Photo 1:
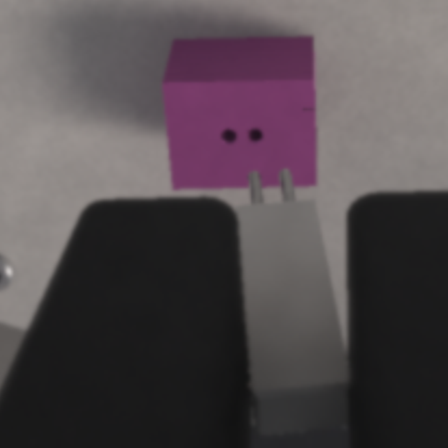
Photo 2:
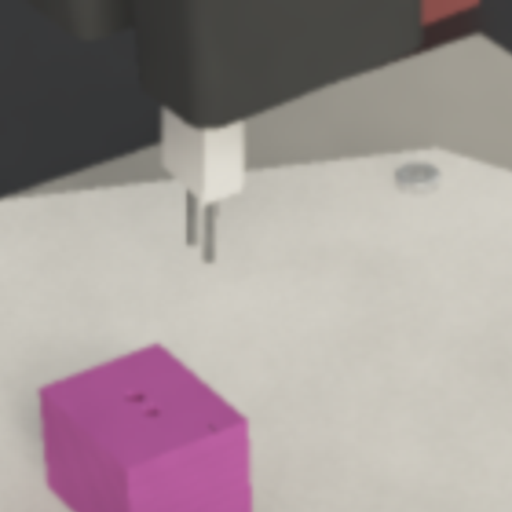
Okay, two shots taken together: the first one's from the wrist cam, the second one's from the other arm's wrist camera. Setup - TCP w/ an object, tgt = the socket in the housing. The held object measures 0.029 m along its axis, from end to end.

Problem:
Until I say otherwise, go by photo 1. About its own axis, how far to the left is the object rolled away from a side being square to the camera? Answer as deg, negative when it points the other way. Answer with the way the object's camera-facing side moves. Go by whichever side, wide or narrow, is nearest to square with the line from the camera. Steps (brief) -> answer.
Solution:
Across its tip, its midline runs from x=248, y=176 to x=290, y=173
Square to the camera, that would run from x=248, y=178 to x=290, y=172
So it's rolled about 5° to the right
Answer: -5
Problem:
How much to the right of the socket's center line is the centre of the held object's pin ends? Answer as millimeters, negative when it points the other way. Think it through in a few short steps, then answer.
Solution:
Tip at x=269, y=175, socket at x=241, y=136
Gap along the axis ≈ 15.0 mm
Pushed straight in, it lands at x=274, y=95
Its miss has a component of 29.4 px to the right
Scale that way ≈ 10.63 px/mm
Offset = 29.4 / 10.63 = 2.8 mm
Answer: 2.8
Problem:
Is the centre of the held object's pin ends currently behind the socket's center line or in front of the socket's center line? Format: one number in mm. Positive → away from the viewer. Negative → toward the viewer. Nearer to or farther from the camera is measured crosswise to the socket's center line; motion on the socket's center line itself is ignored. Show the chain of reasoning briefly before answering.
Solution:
Photo 1: tip at x=269, y=175, socket at x=241, y=136
Photo 2: tip at x=200, y=251, socket at x=143, y=403
Let g be the gap along the axis, d the offset away from photo 1's camera, and s the offset to the right in photo 1
s ≈ 2.8 mm
In photo 1 it looks 3.0 mm out along the axis: 0.47 g + 0.88 d - 0.02 s = 3.0
In photo 2 it looks 11.8 mm out along the axis: 0.82 g - 0.22 d - 0.53 s = 11.8
Solving: g = 15.0 mm, d = -4.5 mm
Answer: -4.5
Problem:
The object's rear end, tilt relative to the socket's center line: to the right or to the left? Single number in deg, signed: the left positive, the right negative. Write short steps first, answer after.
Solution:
Tip at x=269, y=175
20 mm back along its center line: x=290, y=320
If it were straight, that would be at x=260, y=322
The difference has a component of 29.9 px to the right
At about 14.72 px/mm, that's 29.9 / 14.72 = 2.0 mm
Its rear end leans asin(2.0 / 20) = 6° that way, so its tip points to the left
Answer: -6
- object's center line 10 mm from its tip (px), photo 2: x=202, y=149
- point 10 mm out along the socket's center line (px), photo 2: x=136, y=302
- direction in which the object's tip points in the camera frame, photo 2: [-0.08, 0.79, 0.60]
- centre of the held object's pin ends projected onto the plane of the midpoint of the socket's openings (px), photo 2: x=208, y=405
